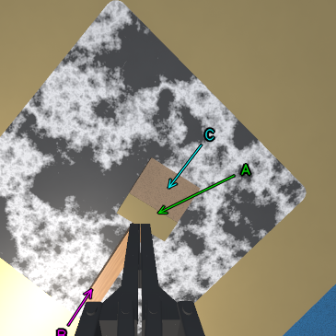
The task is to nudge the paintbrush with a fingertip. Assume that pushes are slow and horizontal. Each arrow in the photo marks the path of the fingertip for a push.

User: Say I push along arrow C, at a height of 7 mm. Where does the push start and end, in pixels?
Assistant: From (201, 145) to (168, 187)

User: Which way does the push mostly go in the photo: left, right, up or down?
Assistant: down

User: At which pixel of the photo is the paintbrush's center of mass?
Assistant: (142, 222)

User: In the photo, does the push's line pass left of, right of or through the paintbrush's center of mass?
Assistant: Through it

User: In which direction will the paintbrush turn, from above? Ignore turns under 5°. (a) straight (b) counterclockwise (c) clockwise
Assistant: a
